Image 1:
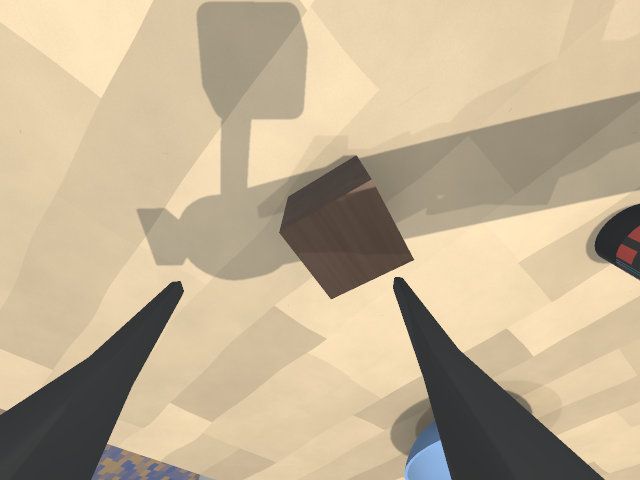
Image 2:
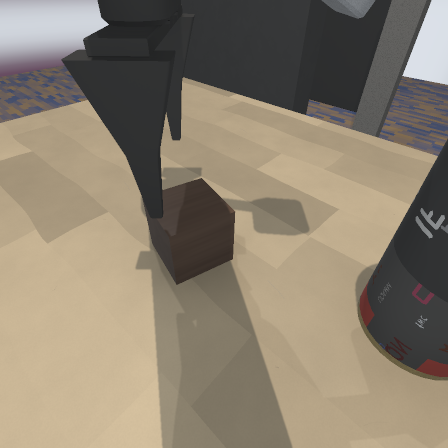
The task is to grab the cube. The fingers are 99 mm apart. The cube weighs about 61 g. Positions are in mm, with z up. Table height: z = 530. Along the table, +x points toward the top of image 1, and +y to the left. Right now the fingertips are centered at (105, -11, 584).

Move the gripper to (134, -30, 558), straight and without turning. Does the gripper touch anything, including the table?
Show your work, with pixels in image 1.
Path of the gripper's tip: (288, 284) to (327, 206)
Height above the table: 54 mm to 28 mm
After 13 mm, a finger hits the cube at (403, 262).
Answer: Yes

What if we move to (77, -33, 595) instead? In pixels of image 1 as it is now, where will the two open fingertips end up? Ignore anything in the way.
(233, 345) and (436, 341)

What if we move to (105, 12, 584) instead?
(133, 286) and (345, 282)

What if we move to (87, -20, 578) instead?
(213, 306) and (404, 302)

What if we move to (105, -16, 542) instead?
(221, 242) and (385, 239)

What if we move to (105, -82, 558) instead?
(331, 255) and (508, 252)

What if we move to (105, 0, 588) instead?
(155, 291) and (372, 287)

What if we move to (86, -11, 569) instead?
(202, 295) and (382, 291)

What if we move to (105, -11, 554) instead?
(205, 252) and (380, 249)
